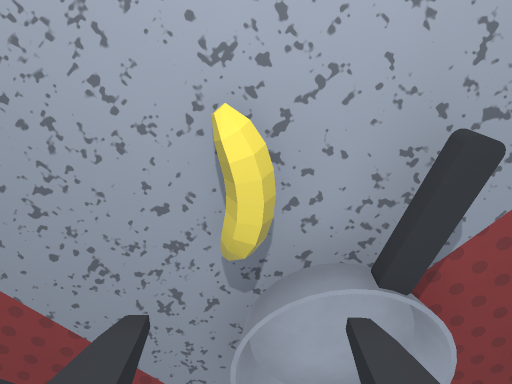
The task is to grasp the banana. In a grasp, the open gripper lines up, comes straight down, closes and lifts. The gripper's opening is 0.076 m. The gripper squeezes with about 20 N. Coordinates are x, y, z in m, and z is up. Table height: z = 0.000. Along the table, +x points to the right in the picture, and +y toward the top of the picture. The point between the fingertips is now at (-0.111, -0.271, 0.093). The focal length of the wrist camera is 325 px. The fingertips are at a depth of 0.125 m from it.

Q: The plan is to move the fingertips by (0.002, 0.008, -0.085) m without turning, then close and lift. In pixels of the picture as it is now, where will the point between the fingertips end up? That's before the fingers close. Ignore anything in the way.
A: (253, 204)

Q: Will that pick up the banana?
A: Yes.

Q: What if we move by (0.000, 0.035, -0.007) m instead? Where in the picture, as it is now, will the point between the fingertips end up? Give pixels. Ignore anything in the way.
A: (247, 232)

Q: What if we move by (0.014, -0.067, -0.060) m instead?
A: (273, 327)

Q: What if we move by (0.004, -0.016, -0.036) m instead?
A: (257, 290)

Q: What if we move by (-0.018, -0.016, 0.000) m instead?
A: (205, 350)

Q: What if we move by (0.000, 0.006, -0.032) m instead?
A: (249, 258)

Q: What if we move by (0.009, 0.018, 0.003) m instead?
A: (273, 290)

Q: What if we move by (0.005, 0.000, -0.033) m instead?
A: (260, 268)
